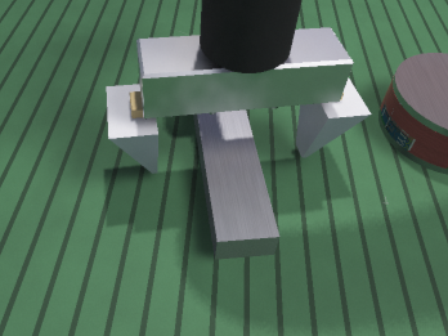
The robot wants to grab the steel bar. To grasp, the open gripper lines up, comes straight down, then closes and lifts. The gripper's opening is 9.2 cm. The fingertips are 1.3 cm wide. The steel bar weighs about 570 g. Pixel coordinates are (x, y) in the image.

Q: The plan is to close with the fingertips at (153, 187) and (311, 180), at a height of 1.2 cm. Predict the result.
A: It's held firmly, and lifts cleanly.
